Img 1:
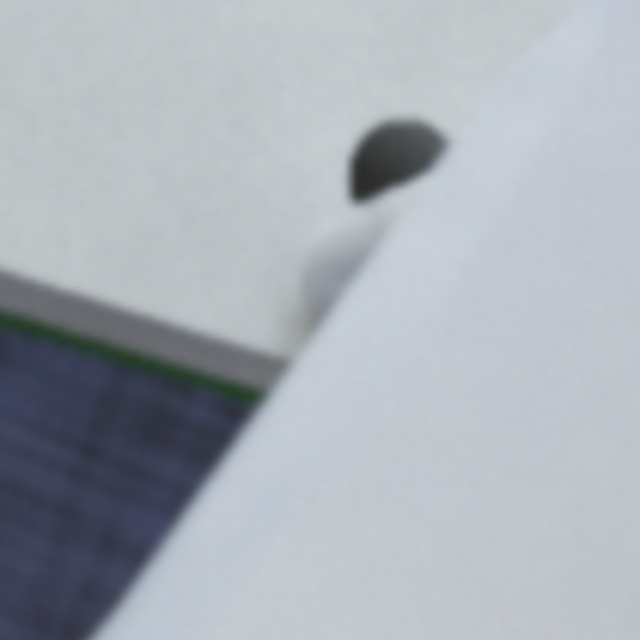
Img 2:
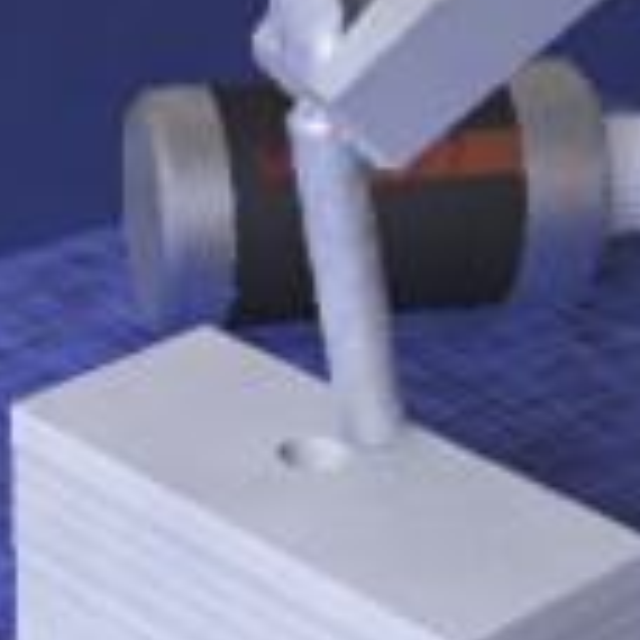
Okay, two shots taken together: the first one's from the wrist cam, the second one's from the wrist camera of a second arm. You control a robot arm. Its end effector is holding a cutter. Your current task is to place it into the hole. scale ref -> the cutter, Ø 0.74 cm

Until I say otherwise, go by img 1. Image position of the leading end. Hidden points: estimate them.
(346, 277)

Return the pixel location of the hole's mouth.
(405, 179)

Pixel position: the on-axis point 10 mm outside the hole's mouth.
(466, 170)

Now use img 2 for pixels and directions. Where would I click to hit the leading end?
(374, 433)

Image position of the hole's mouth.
(313, 453)

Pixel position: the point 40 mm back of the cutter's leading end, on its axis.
(322, 112)

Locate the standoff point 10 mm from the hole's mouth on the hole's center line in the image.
(317, 373)

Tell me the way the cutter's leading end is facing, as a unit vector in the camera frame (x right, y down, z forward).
[0.21, 0.75, 0.62]

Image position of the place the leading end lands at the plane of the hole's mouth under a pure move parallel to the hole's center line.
(373, 439)

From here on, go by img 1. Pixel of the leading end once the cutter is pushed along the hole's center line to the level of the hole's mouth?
(342, 277)

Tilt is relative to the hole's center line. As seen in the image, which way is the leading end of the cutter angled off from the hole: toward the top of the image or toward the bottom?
bottom

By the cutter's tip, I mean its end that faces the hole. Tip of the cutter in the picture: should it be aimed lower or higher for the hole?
higher

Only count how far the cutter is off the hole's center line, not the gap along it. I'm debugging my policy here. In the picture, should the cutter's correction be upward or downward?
Upward

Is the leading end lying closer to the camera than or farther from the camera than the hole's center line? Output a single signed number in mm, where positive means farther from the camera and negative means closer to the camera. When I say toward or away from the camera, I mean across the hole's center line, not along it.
-5

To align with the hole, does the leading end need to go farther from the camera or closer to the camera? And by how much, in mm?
farther, 5 mm

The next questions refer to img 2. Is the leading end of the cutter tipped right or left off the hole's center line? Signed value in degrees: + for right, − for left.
+11

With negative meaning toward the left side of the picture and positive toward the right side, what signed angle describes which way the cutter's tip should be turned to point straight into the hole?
-11°

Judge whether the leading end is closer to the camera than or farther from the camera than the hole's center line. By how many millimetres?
farther, 4 mm

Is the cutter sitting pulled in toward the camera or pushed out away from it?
Pushed out away from the camera, 4 mm.
